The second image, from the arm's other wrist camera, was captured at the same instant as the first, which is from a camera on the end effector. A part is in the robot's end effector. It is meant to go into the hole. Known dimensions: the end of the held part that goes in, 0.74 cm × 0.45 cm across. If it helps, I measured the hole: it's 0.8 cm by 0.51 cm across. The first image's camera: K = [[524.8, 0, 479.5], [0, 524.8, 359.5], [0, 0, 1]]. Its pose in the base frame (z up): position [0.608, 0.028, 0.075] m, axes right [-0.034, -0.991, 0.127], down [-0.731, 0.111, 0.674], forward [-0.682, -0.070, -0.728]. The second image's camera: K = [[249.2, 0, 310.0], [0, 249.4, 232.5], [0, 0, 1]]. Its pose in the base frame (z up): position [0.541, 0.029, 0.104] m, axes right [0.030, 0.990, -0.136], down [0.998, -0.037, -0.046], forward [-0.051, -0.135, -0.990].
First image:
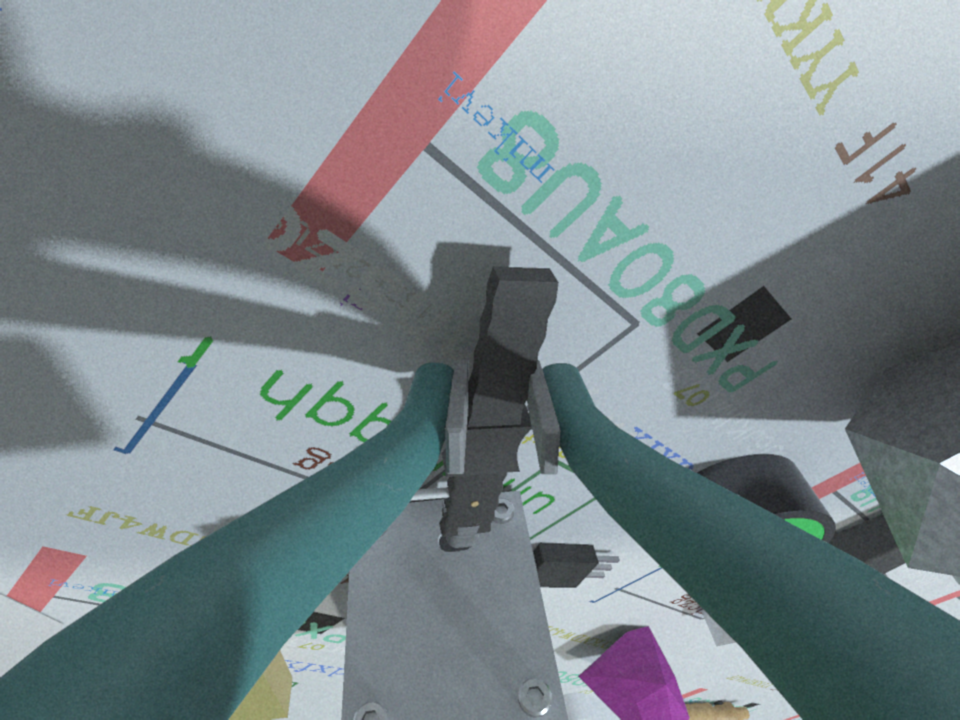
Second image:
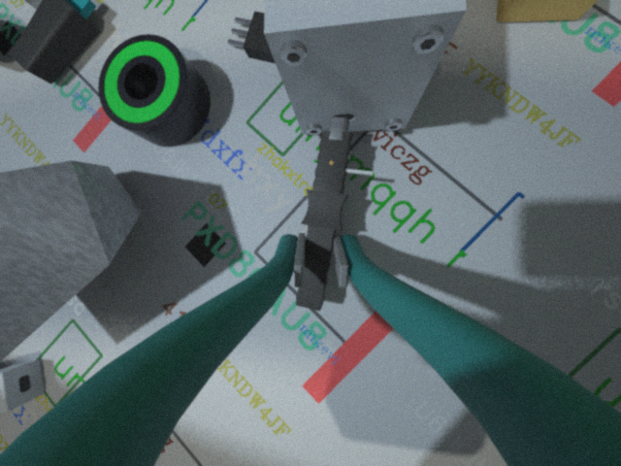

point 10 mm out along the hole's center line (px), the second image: [343, 144]
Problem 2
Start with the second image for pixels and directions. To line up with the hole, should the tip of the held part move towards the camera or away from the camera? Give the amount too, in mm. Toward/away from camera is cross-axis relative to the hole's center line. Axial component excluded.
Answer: away, 0.2 mm
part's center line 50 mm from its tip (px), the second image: [317, 254]
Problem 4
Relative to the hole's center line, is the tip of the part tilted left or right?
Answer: right
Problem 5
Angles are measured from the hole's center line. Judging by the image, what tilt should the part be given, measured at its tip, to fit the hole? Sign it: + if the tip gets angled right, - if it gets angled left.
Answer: -9°
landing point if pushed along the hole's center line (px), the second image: [339, 117]
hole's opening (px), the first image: [455, 540]
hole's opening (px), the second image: [343, 117]
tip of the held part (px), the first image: [462, 538]
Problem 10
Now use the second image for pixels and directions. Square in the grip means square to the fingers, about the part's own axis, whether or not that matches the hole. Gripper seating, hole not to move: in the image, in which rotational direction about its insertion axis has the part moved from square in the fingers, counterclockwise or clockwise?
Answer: Counterclockwise
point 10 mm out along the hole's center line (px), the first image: [454, 517]
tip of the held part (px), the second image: [339, 119]
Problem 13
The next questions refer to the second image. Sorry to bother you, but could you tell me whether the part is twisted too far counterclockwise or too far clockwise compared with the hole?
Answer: Counterclockwise
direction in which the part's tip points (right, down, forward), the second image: [0.16, -0.99, -0.04]
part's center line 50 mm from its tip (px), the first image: [501, 375]
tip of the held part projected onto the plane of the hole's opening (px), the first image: [462, 540]
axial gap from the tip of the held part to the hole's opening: 0.8 mm
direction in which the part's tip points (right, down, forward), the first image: [-0.16, 0.78, 0.61]
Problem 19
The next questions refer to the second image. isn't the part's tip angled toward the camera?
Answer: yes
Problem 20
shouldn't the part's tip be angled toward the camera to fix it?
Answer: no
